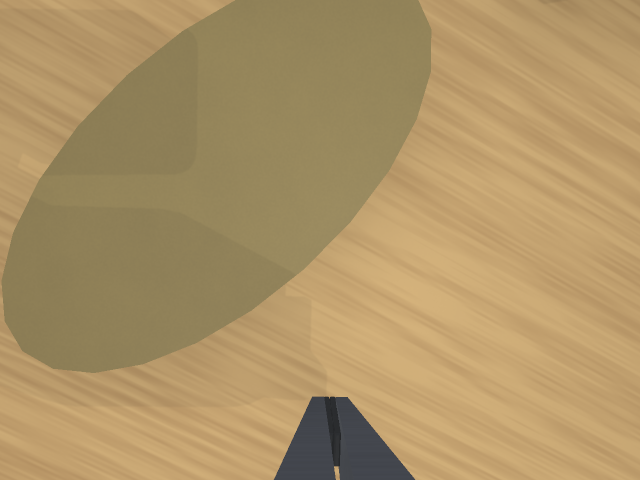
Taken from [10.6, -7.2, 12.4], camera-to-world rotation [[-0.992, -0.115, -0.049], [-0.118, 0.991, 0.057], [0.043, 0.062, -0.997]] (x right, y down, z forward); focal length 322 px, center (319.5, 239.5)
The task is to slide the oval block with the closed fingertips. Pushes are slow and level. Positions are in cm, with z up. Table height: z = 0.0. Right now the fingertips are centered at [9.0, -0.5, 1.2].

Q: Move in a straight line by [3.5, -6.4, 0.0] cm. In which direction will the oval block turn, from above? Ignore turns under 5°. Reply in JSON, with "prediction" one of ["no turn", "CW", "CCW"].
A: {"prediction": "no turn"}

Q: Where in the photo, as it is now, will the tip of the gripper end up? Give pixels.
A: [250, 221]
